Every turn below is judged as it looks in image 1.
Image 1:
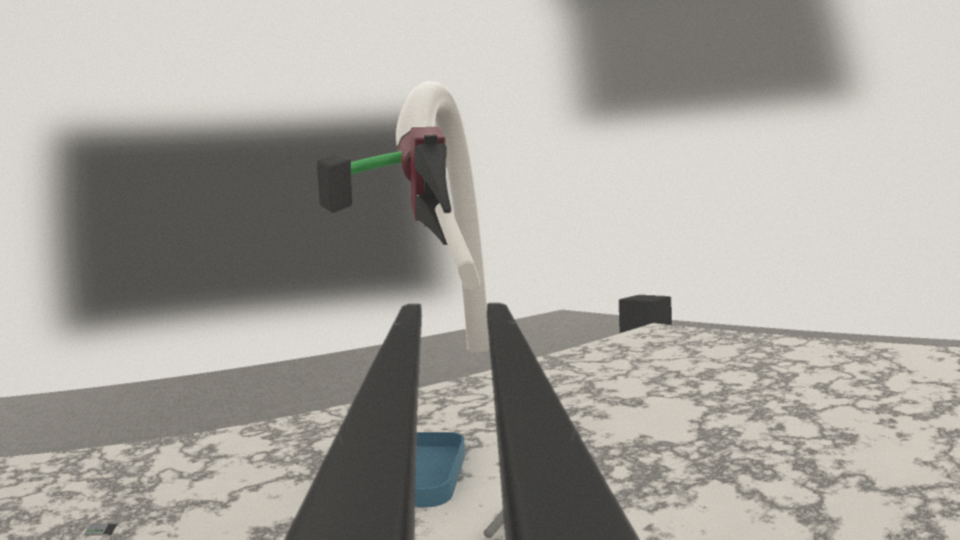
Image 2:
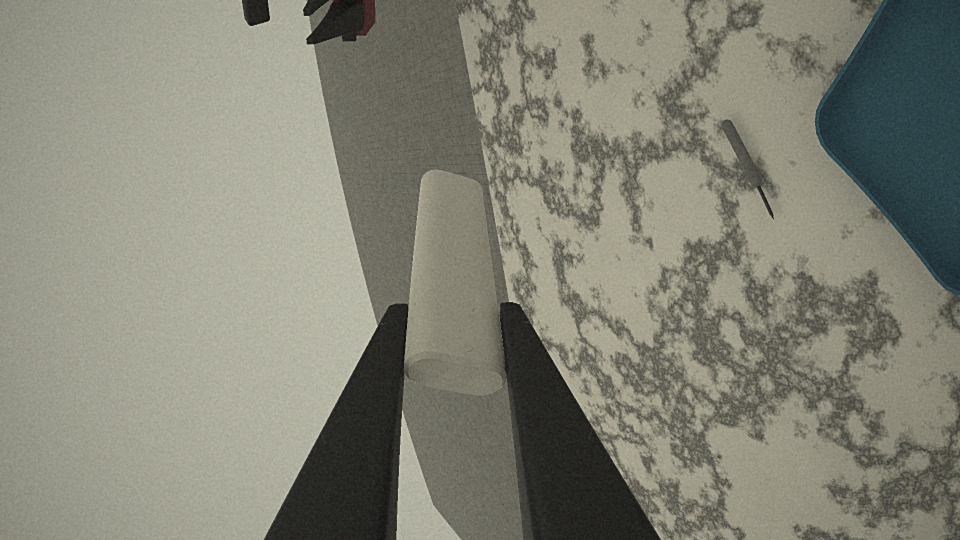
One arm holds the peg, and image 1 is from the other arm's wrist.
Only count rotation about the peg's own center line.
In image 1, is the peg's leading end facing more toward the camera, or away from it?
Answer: Toward
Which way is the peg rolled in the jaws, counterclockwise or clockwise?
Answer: Counterclockwise
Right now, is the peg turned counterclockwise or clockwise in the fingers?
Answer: Counterclockwise
